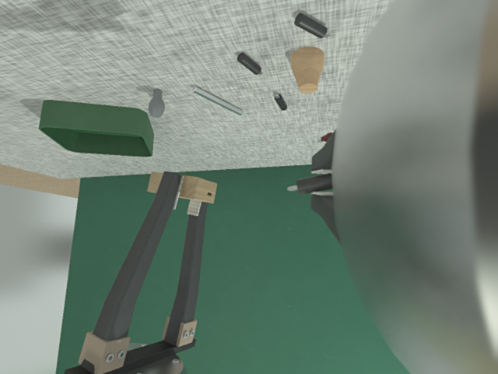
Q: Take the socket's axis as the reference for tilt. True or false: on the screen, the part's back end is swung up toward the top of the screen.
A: True
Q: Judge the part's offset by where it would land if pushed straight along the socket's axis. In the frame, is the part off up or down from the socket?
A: up
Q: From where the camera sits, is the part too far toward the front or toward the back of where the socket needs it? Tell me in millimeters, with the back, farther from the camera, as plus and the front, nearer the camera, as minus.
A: -17.7 mm
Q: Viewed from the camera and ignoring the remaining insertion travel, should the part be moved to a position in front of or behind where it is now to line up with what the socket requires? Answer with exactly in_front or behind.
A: behind
